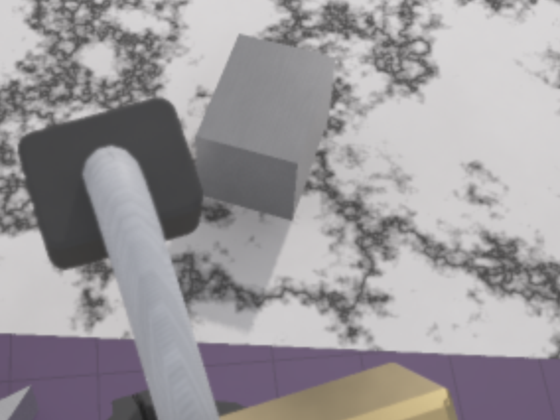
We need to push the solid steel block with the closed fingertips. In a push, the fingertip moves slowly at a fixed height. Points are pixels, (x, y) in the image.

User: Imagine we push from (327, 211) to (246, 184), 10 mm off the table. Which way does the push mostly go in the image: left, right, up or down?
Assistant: left

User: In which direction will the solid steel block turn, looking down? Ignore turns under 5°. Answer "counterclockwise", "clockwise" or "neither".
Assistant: clockwise
